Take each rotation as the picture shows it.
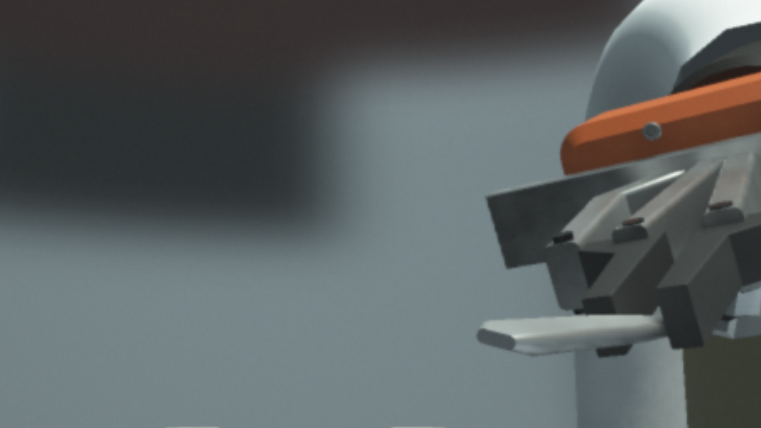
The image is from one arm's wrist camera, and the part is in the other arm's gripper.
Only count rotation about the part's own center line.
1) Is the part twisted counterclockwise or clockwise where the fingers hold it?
Clockwise
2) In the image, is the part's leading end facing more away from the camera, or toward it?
Toward
